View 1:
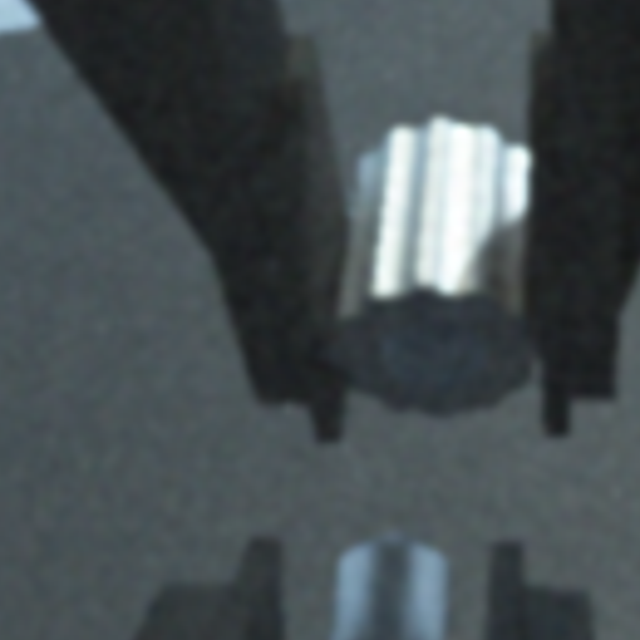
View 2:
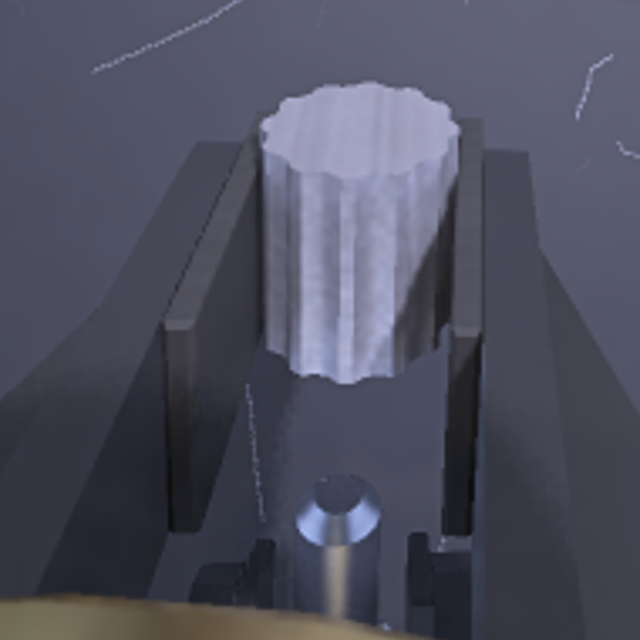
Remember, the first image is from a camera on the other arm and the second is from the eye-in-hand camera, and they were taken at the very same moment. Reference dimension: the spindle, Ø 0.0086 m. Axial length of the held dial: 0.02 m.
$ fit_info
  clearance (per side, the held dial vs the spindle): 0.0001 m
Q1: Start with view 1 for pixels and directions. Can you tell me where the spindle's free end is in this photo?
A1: (397, 551)
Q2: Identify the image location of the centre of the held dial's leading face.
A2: (434, 354)
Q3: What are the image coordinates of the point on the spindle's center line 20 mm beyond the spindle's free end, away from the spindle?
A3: (416, 349)
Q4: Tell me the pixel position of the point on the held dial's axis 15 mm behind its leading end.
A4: (444, 230)
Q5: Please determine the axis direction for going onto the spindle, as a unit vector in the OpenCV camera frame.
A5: [0.00, 0.68, -0.73]
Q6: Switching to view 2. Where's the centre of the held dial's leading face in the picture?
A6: (357, 315)
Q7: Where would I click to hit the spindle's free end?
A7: (338, 494)
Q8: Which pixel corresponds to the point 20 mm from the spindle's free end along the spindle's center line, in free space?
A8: (341, 323)
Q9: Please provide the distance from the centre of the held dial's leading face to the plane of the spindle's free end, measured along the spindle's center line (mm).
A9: 20.2
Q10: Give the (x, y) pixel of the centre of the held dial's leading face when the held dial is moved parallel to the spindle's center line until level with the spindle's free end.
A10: (354, 486)
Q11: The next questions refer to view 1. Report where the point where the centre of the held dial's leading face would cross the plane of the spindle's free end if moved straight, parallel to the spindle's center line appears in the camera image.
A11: (417, 558)
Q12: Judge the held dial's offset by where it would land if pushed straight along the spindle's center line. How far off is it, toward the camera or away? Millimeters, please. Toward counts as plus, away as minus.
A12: -0.8 mm
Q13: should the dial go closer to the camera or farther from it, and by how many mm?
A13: closer to the camera, 0.8 mm
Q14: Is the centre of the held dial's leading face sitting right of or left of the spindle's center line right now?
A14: right
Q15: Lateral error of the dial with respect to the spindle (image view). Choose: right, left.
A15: Right
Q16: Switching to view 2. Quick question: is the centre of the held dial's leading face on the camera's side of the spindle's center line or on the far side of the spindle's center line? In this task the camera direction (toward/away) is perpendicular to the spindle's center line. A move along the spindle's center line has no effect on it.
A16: far side
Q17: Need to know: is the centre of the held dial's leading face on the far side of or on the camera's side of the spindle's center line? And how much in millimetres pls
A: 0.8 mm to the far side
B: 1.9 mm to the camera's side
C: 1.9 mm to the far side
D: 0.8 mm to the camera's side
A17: A
